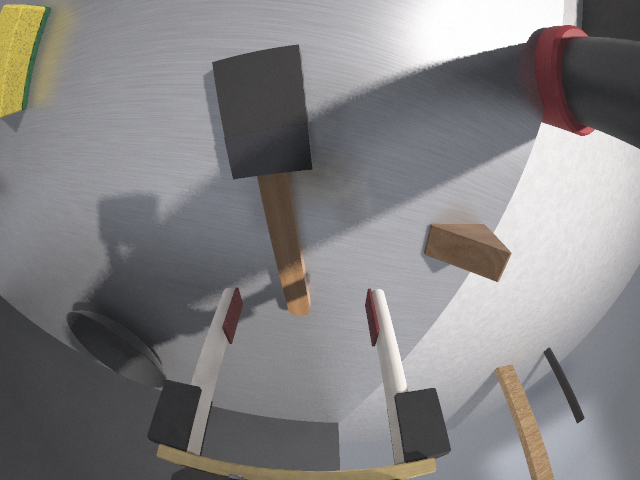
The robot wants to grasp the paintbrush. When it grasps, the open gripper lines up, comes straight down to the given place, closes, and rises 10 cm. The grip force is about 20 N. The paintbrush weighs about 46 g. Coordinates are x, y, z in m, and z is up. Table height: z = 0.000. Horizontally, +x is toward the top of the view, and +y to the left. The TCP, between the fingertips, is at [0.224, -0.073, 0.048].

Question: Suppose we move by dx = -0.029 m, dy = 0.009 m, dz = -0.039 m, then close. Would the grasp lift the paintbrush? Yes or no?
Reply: Yes
